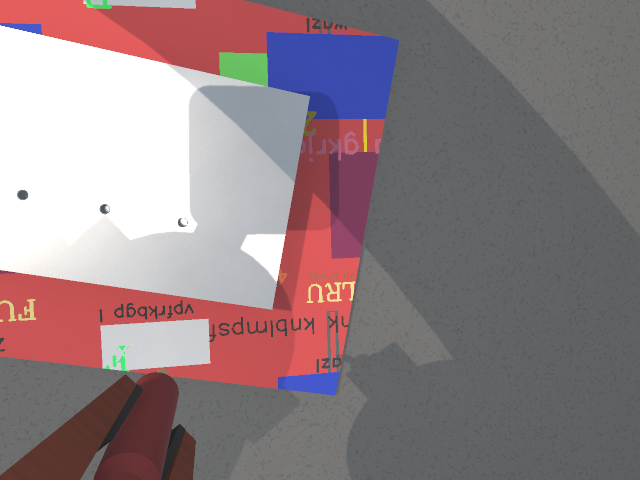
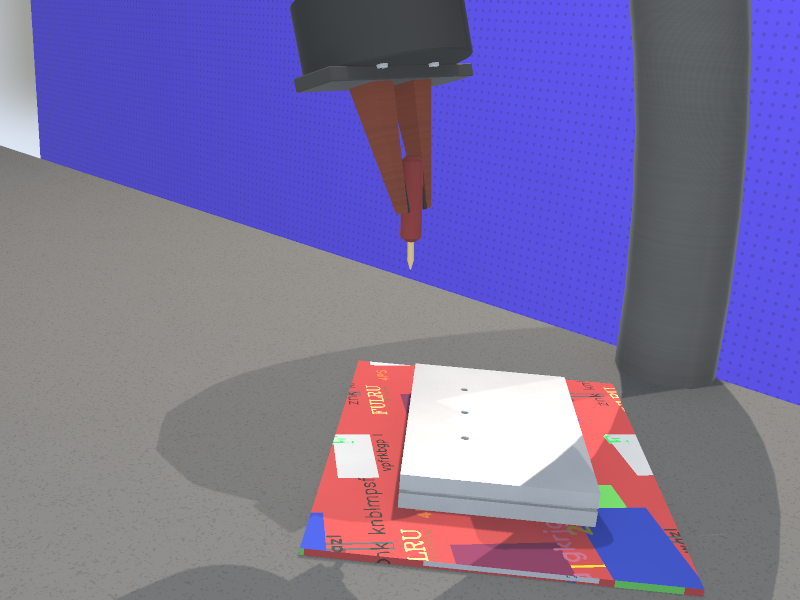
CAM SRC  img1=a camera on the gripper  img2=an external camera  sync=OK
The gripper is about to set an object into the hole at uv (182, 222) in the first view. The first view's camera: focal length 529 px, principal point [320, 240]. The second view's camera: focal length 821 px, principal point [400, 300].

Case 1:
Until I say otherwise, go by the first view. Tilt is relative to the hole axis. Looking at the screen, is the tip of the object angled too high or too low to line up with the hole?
Too high
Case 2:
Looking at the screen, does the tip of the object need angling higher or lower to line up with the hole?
Lower
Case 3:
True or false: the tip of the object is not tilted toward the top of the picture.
False
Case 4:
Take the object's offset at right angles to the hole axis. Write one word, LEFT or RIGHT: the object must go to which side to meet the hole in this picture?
LEFT
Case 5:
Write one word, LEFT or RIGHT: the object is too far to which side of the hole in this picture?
RIGHT
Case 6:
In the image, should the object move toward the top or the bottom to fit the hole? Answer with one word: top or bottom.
top
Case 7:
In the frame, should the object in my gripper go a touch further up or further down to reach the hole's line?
up
